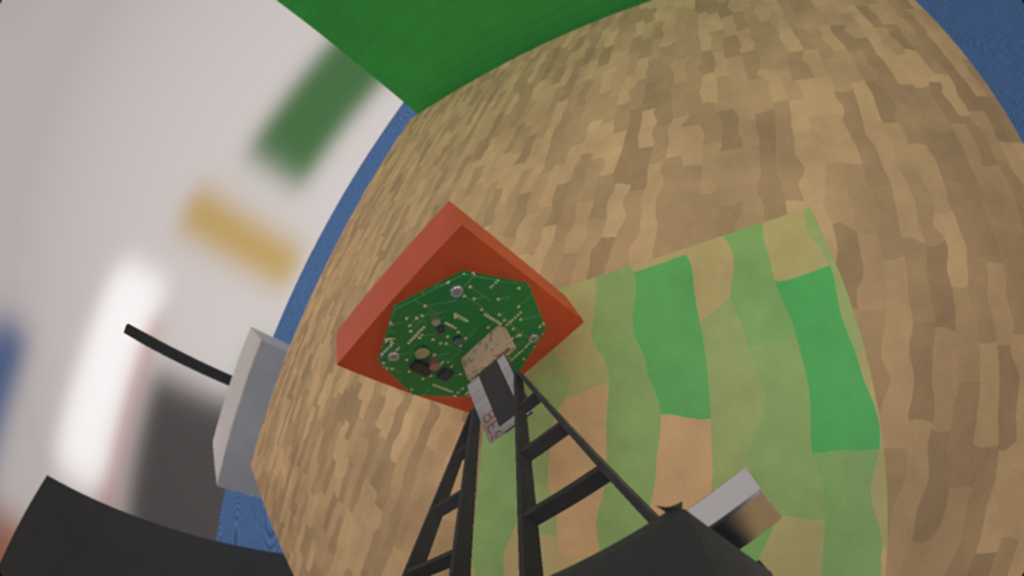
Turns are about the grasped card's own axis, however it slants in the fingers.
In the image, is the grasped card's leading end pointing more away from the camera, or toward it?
away
